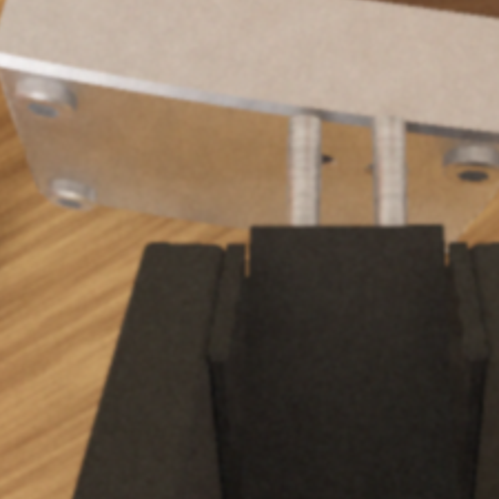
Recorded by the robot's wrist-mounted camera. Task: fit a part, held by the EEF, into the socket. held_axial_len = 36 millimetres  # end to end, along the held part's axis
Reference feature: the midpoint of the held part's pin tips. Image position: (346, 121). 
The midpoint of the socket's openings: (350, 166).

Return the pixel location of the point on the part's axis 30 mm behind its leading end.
(347, 434)
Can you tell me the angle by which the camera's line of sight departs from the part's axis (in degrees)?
67°
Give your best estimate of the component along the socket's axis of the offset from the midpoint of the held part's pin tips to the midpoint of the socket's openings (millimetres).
0.7 mm
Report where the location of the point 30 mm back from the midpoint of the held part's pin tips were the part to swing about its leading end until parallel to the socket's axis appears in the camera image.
(314, 432)
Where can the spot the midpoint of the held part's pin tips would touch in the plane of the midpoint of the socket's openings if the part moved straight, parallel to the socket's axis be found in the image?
(347, 115)
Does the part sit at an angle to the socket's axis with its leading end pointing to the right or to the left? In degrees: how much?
Left, 5°
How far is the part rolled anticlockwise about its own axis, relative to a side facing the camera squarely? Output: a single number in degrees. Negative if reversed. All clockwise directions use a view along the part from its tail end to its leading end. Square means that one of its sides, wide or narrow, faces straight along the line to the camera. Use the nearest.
0
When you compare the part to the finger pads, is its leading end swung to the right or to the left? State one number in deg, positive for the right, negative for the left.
0
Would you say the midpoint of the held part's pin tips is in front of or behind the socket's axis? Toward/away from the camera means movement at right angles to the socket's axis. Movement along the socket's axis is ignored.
In front
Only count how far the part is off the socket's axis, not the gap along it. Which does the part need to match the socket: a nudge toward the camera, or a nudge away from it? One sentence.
It needs a nudge away from the camera.
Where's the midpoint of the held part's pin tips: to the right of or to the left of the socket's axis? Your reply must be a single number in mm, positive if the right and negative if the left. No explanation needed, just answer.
-0.9
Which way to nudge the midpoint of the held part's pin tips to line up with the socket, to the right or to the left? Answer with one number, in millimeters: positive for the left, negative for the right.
-0.9
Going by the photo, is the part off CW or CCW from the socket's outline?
It's off 8° CCW.
